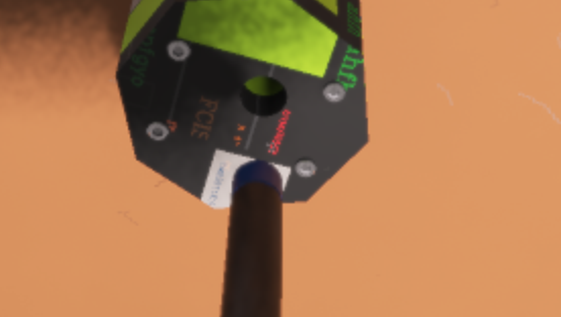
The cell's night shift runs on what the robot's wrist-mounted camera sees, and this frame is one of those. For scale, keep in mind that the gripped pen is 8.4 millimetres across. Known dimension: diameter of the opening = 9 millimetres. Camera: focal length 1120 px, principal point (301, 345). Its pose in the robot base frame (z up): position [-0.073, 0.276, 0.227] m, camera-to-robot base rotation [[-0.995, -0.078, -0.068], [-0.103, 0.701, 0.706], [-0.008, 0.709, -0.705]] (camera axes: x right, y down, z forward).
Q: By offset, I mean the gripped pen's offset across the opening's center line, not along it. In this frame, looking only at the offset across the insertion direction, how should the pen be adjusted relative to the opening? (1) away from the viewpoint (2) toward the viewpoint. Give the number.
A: 1

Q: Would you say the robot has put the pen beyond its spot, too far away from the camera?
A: No

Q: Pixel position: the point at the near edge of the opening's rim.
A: (264, 76)

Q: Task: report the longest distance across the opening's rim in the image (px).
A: 47 px

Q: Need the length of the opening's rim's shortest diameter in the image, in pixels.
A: 40 px

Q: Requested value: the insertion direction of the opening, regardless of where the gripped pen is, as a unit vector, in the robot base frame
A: [0.00, 0.00, -1.00]

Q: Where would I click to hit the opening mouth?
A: (263, 96)

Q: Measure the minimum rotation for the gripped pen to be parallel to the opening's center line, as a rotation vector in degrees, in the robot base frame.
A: [-11, 0, 0]

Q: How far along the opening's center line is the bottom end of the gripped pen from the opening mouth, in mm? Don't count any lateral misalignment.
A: 32.8 mm

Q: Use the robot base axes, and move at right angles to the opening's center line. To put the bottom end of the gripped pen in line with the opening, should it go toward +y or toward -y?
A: +y

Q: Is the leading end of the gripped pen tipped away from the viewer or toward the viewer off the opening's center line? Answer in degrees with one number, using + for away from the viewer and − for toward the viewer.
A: 11

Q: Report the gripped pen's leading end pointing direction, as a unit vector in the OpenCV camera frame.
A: [-0.01, -0.56, 0.83]

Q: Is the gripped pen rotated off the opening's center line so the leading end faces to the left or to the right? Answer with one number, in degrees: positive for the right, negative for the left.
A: 0

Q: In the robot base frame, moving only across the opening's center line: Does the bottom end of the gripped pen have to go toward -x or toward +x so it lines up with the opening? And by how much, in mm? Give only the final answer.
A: -x, 0.4 mm

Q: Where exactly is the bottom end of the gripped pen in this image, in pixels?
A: (257, 180)

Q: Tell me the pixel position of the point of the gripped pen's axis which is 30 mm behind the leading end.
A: (253, 270)

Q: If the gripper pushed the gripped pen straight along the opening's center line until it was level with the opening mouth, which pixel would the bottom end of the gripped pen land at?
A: (263, 75)

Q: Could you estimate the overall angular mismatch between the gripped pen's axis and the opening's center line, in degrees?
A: 11°
